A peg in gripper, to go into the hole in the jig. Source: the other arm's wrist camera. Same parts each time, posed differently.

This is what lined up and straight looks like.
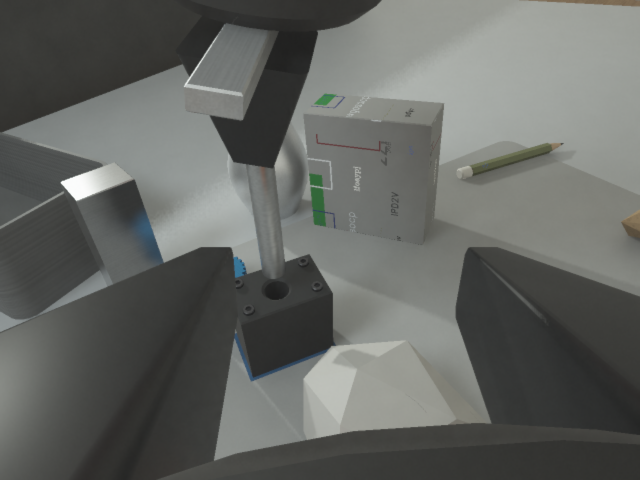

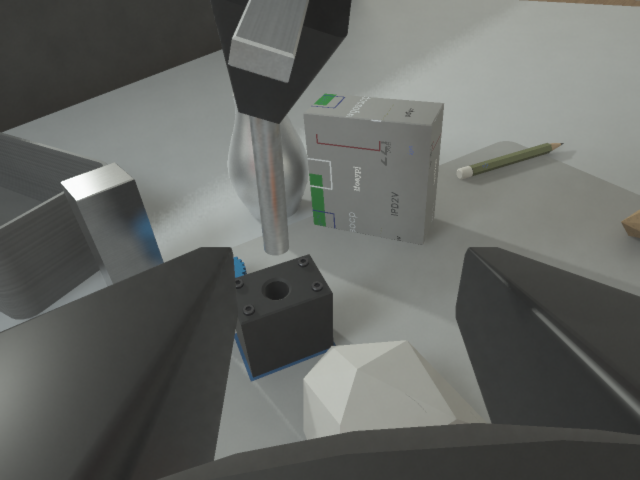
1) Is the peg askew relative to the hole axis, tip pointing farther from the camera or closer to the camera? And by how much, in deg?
closer, 6°

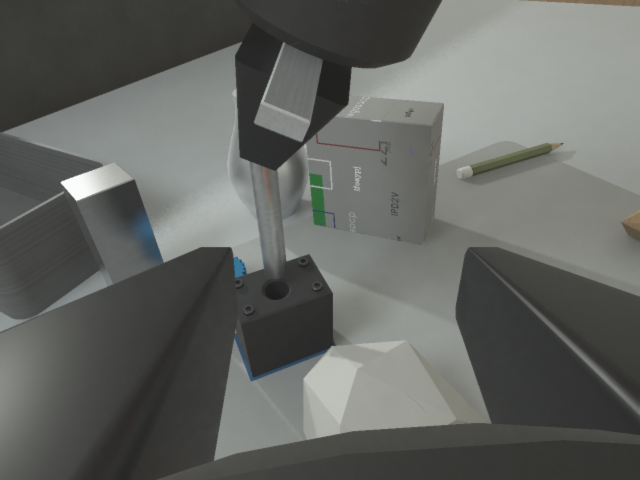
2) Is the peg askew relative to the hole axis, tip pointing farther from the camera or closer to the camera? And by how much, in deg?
closer, 4°

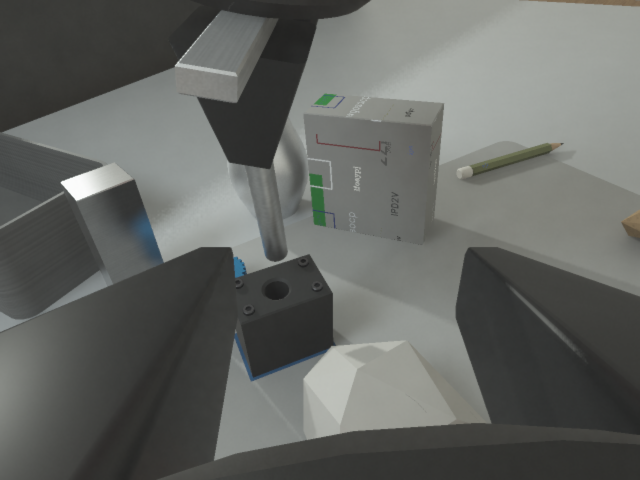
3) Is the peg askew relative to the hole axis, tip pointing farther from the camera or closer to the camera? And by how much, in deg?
farther, 9°
